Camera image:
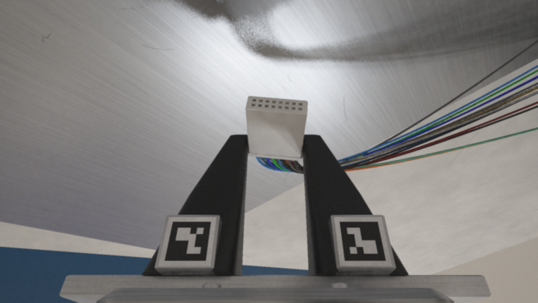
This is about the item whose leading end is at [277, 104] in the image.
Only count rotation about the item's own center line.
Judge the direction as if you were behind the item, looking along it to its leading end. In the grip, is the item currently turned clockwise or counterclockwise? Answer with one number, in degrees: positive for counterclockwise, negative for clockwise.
6

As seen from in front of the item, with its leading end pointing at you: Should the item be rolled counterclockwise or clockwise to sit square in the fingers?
Counterclockwise

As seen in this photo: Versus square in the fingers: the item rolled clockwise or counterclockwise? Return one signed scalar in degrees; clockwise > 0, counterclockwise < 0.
6
